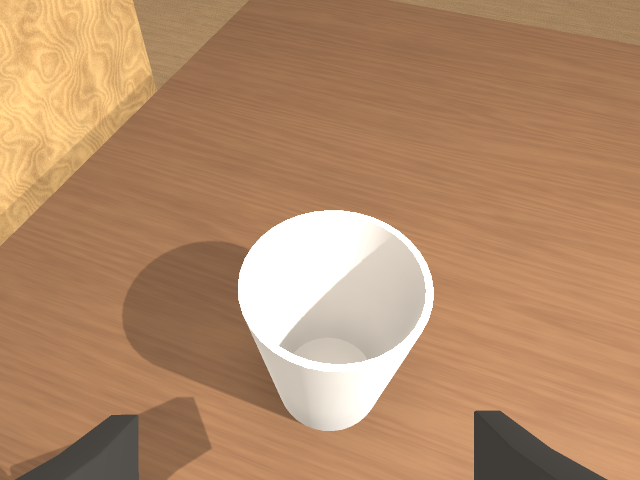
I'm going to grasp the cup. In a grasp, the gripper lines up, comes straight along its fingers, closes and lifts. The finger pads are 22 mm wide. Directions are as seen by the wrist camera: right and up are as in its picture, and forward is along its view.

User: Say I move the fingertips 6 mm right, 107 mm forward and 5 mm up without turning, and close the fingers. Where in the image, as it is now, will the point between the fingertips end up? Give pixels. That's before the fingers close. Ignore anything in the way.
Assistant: [325, 350]

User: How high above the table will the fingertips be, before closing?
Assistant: 67 mm

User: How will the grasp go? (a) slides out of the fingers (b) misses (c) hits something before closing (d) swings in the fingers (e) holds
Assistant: e

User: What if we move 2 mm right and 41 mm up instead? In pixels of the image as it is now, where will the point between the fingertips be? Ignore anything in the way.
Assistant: [315, 305]
